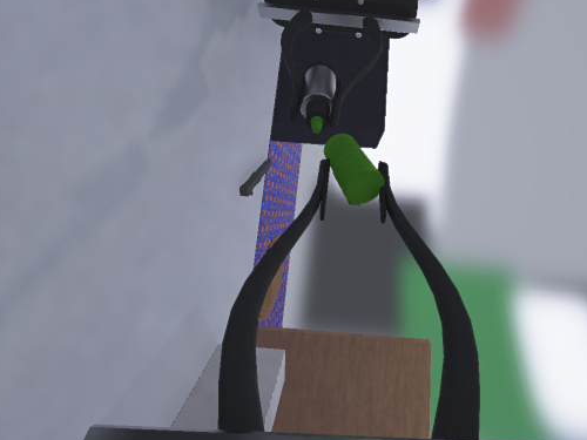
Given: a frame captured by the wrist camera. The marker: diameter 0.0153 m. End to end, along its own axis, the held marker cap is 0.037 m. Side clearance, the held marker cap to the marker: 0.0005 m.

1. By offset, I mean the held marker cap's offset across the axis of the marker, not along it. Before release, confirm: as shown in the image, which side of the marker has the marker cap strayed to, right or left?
Right
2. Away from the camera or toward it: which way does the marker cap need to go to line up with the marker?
toward
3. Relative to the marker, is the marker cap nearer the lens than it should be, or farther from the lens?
Farther
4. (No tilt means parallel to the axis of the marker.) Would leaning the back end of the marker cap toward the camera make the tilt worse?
Yes
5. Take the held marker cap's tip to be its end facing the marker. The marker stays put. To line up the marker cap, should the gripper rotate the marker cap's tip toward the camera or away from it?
Rotate the tip 10° toward the camera.
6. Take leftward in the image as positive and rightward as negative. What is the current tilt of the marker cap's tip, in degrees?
17°
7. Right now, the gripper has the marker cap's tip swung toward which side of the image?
Left
